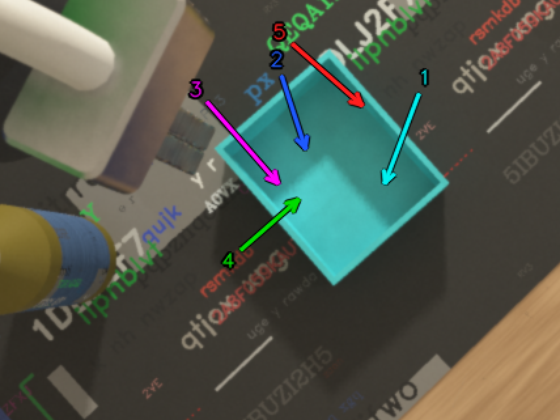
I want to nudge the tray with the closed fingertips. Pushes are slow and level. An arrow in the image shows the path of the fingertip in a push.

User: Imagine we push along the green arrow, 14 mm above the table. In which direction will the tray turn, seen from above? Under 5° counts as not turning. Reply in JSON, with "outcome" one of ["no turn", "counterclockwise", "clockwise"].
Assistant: {"outcome": "no turn"}
